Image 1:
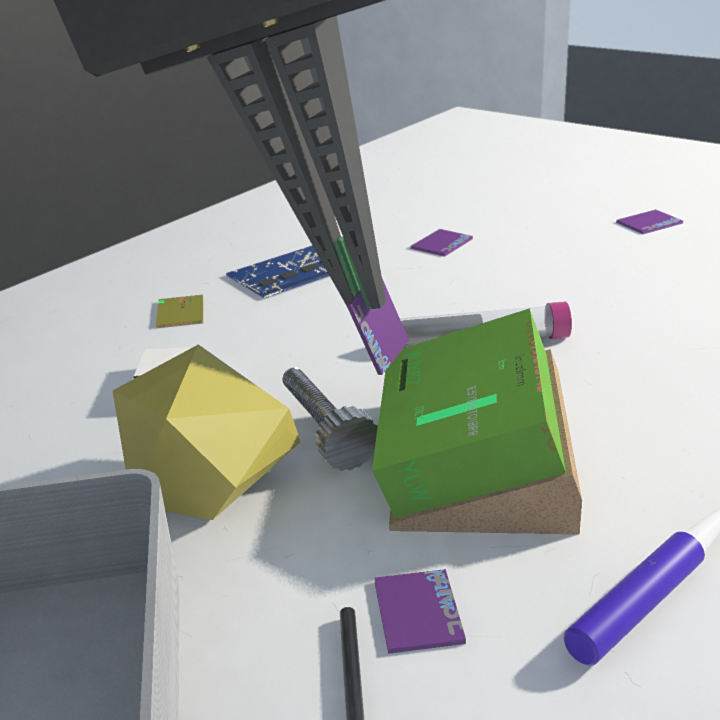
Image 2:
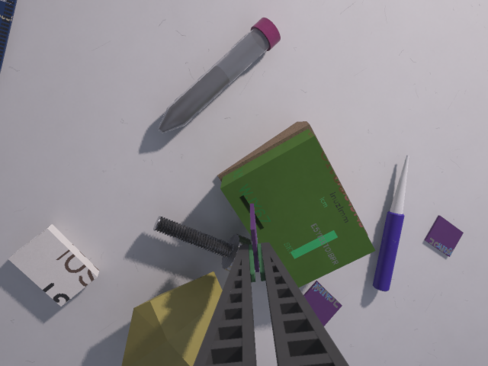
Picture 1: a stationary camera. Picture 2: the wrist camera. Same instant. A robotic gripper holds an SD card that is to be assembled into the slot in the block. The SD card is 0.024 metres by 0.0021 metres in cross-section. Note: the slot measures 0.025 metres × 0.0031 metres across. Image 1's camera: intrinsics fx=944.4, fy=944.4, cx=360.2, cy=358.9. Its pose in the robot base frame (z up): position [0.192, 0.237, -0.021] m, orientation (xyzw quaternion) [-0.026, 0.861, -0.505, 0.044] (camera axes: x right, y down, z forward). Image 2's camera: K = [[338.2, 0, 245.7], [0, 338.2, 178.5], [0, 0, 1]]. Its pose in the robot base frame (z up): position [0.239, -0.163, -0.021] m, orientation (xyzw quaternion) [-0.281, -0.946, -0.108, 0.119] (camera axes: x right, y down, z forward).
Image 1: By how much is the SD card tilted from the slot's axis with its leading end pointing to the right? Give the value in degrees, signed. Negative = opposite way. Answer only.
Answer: 0.0

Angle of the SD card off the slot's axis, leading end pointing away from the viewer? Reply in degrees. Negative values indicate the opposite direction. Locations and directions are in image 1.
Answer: 0.0

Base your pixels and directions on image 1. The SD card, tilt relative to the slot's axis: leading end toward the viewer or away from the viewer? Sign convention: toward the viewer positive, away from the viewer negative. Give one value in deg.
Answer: 0.0

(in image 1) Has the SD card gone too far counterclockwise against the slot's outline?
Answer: No

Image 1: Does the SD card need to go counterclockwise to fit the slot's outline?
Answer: Yes

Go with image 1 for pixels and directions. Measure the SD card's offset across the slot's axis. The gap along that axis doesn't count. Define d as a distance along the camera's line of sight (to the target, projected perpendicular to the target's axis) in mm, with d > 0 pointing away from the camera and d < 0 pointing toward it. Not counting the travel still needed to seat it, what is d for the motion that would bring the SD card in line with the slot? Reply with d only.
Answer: 2.0

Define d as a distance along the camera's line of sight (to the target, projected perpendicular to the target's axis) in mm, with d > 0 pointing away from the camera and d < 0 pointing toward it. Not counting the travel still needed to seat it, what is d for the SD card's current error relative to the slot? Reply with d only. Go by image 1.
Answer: -2.0

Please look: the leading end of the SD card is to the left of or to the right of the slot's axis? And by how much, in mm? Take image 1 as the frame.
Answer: left, 0.5 mm

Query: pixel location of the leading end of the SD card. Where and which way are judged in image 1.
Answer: [394, 357]

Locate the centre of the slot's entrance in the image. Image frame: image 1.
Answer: [403, 374]

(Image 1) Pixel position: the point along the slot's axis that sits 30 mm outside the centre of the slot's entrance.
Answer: [374, 311]

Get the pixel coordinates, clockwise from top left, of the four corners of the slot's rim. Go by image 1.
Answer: [401, 360], [408, 358], [405, 389], [397, 391]

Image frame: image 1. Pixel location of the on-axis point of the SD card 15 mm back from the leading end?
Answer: [379, 325]

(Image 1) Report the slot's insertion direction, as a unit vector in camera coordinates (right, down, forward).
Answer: [0.38, 0.82, 0.42]

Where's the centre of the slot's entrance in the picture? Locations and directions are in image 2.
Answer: [251, 212]

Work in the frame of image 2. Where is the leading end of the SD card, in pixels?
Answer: [253, 222]

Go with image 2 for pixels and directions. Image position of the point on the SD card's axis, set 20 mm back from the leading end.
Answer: [254, 239]

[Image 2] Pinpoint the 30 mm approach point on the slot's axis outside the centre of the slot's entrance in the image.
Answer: [252, 236]

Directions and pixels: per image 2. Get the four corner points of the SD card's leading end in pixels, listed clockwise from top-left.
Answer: [250, 203], [253, 203], [257, 240], [253, 241]

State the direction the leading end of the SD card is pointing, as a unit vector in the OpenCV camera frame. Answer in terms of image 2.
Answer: [0.00, -0.32, 0.95]

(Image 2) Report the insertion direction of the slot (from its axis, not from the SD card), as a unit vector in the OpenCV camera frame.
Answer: [0.00, -0.32, 0.95]

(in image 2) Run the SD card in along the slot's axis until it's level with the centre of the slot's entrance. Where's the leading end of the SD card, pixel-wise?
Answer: [253, 215]

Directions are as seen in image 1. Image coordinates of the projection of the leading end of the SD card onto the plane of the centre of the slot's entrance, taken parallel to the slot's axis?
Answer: [402, 377]
